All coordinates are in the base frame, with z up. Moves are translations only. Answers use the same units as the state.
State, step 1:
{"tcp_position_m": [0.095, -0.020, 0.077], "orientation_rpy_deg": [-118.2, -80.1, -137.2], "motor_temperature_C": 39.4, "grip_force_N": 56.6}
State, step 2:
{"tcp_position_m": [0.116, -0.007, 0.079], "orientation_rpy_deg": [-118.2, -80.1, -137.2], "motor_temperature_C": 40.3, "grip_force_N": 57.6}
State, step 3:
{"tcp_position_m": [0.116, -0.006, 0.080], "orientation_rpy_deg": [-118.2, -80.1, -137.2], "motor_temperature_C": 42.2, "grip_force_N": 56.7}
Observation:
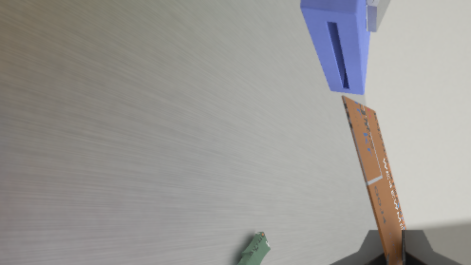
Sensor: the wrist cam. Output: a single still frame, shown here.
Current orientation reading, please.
[-118.2, -80.1, -137.2]

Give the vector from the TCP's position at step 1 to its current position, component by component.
[0.021, 0.014, 0.003]

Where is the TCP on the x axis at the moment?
0.116 m

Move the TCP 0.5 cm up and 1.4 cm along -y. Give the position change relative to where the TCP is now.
[0.000, -0.014, 0.005]
